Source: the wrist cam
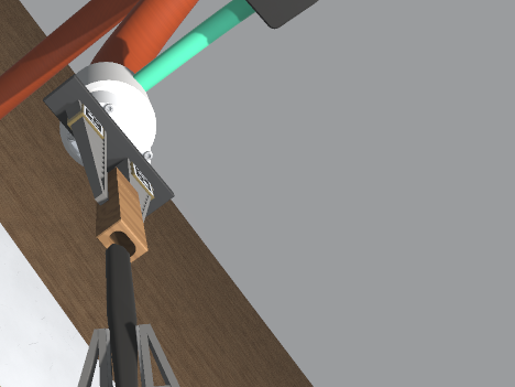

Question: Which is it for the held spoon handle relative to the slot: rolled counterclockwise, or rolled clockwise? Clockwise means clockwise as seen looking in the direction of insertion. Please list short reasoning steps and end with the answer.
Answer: Across its leading end, its midline runs from (110, 245) to (124, 250)
Matched to the slot, that would run from (112, 242) to (121, 253)
So it's rolled about 32° counterclockwise
So: Counterclockwise
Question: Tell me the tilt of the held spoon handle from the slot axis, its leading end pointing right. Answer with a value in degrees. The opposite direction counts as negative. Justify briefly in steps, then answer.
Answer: Leading end at (117, 248)
50 mm back along its center line: (124, 352)
If it were straight, that would be at (124, 352)
The difference has a component of 0.0 px left
At about 4.08 px/mm, that's 0.0 / 4.08 = 0.0 mm
Its tail end leans asin(0.0 / 50) = 0° that way
So: 0
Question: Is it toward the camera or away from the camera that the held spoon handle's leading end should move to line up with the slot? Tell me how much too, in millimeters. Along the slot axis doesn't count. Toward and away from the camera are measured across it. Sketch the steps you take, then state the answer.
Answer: Leading end at (117, 248), slot at (122, 244)
Gap along the axis ≈ 6.8 mm
Pushed straight in, it lands at (116, 238)
Its miss has a component of 6.8 px toward the camera
Scale that way ≈ 2.62 px/mm
Offset = 6.8 / 2.62 = 2.6 mm
So: Away, 2.6 mm
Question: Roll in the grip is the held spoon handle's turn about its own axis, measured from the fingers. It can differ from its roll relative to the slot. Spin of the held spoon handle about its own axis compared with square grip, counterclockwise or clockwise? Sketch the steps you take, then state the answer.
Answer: Across its leading end, its midline runs from (110, 245) to (124, 250)
Square in the fingers, that would run from (109, 248) to (124, 247)
So it's rolled about 26° clockwise
So: Clockwise
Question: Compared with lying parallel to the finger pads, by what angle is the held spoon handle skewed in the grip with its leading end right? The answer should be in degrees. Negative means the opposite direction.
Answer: 0
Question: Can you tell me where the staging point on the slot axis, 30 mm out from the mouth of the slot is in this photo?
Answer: (126, 295)
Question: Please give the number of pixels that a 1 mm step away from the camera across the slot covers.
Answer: 2.6
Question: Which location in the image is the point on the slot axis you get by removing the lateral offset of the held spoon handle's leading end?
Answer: (123, 254)
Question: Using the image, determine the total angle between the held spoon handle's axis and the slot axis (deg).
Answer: 0°
